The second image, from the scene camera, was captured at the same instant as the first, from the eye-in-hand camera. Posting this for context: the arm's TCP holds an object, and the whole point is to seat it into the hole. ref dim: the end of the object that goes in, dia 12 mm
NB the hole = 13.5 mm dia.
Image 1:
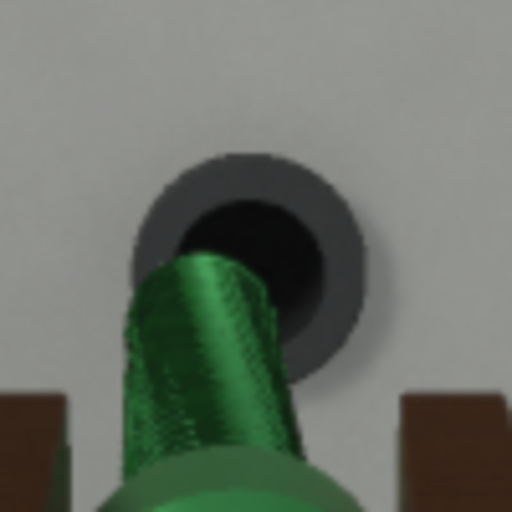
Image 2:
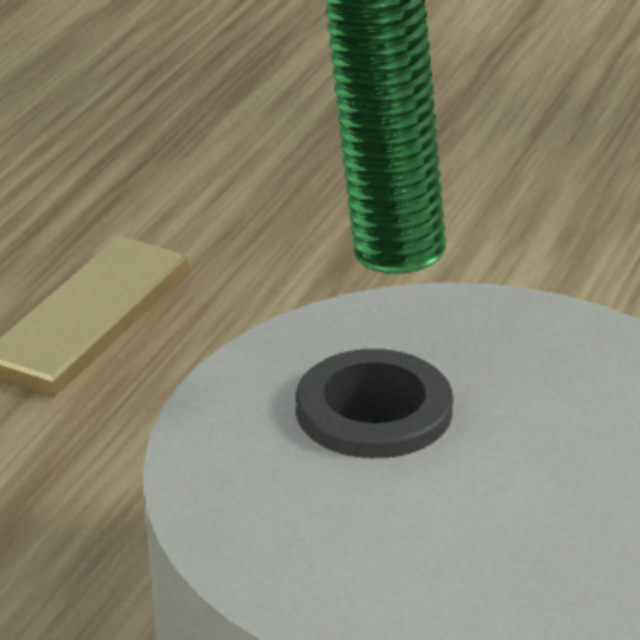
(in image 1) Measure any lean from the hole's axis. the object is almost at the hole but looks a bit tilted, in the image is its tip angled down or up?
its tip is angled up.
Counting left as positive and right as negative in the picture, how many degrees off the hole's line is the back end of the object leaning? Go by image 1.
-4.4°
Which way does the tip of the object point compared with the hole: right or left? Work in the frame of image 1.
Left
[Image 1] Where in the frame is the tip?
(199, 324)
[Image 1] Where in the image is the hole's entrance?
(248, 275)
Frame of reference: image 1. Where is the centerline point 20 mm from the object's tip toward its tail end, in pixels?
(207, 408)
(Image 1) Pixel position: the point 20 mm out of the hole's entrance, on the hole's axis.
(242, 327)
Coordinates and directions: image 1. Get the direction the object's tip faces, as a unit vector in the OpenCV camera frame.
[-0.08, -0.11, 0.99]
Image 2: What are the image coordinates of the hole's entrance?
(374, 392)
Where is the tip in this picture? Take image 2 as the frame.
(400, 251)
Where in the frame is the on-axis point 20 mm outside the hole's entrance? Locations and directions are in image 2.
(376, 264)
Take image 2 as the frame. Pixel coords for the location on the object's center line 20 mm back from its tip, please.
(385, 108)
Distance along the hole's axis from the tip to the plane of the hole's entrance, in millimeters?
21.1 mm
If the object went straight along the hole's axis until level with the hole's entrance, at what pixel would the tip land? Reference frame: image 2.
(397, 385)
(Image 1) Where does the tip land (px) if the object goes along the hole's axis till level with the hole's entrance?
(210, 271)
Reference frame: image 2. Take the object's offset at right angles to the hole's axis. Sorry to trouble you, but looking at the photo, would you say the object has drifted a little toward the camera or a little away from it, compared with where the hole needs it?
away
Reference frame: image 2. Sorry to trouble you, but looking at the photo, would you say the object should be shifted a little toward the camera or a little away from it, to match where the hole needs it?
toward
